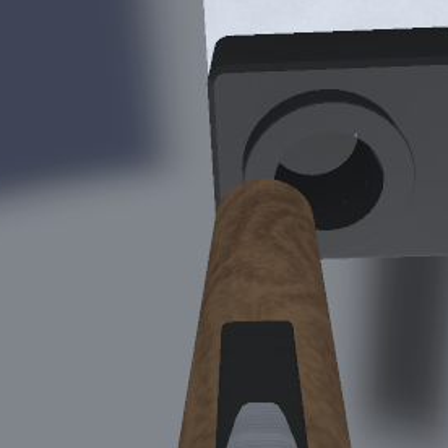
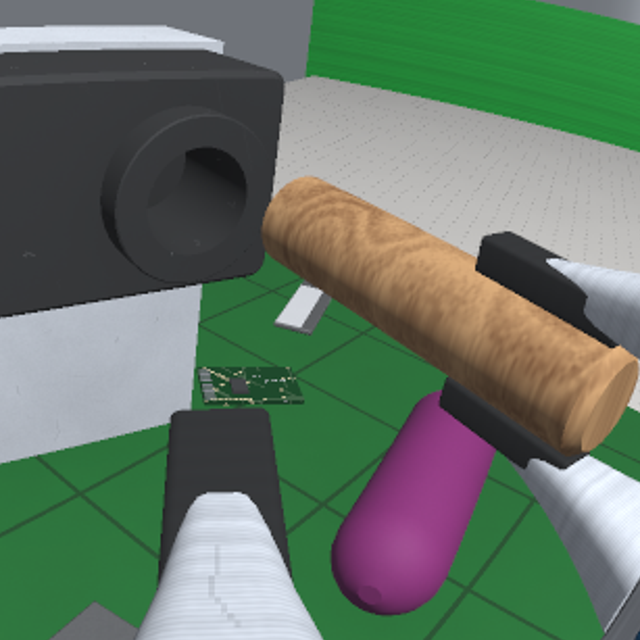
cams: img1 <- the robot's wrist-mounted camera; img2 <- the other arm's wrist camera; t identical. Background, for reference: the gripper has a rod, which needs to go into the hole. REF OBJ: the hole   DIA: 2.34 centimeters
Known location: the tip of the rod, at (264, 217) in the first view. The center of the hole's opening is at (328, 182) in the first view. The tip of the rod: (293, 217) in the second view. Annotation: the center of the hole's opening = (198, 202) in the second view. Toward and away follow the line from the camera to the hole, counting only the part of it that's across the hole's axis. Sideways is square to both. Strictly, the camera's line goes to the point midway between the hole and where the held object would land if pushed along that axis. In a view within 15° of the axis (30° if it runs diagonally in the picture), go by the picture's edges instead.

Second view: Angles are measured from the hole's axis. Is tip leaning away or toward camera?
toward

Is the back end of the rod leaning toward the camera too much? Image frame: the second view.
No

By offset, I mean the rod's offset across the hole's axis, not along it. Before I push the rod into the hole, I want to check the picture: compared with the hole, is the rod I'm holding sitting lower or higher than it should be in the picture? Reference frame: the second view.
higher

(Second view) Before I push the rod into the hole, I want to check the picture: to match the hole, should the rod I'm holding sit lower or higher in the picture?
lower

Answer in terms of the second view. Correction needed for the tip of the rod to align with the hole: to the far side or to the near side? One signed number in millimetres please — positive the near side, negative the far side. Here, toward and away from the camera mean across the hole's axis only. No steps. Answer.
12.0

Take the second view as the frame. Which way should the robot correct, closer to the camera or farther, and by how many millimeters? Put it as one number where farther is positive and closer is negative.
-12.0 mm
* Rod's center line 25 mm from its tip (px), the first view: (264, 303)
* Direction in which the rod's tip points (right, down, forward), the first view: [0.05, -0.35, 0.94]
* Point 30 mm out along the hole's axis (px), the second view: (283, 259)
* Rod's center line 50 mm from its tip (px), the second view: (487, 330)
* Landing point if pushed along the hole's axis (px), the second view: (256, 195)
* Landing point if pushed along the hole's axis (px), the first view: (261, 185)
